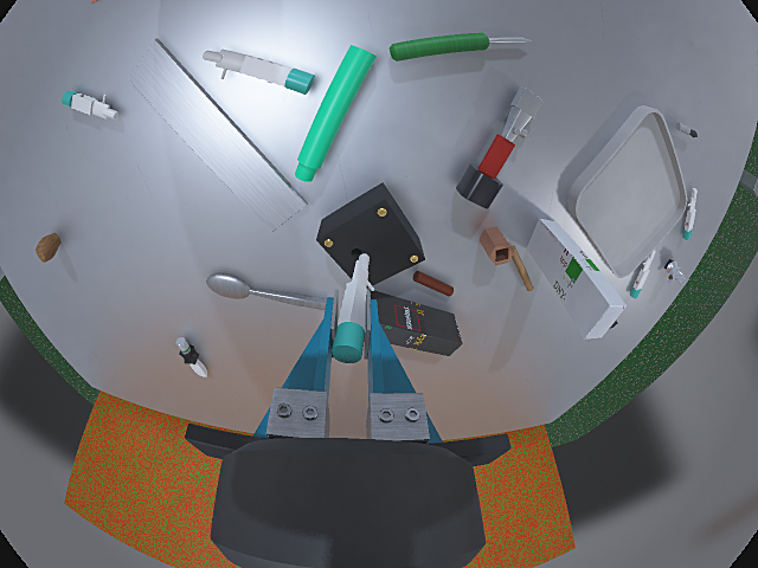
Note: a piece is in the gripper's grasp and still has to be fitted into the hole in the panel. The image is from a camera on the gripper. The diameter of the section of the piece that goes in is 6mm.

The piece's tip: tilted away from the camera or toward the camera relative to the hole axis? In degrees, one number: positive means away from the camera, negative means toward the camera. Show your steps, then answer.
If it were straight, the piece would be seen about 36° from end-on
It's seen about 35° from end-on
Its rear end leans 36 - 35 = 1° toward the camera, so its tip points away from the camera
Answer: +1

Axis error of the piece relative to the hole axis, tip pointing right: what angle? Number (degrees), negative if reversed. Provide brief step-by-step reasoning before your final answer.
Tip at (364, 257)
50 mm back along its center line: (352, 322)
If it were straight, that would be at (364, 325)
The difference has a component of 12.3 px left
At about 2.32 px/mm, that's 12.3 / 2.32 = 5.3 mm
Its rear end leans asin(5.3 / 50) = 6° that way, so its tip points right
Answer: +6

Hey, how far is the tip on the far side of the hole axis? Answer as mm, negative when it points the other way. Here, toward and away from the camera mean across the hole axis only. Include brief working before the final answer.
Tip at (364, 257), hole at (356, 253)
Gap along the axis ≈ 11.0 mm
Pushed straight in, it lands at (364, 246)
Its miss has a component of 7.1 px toward the camera
Scale that way ≈ 1.37 px/mm
Offset = 7.1 / 1.37 = 5.2 mm
Answer: -5.2

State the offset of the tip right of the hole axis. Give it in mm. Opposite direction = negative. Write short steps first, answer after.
Tip at (364, 257), hole at (356, 253)
Gap along the axis ≈ 11.0 mm
Pushed straight in, it lands at (364, 246)
Its miss has a component of 7.8 px right
Scale that way ≈ 1.66 px/mm
Offset = 7.8 / 1.66 = 4.7 mm
Answer: +4.7
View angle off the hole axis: 35°
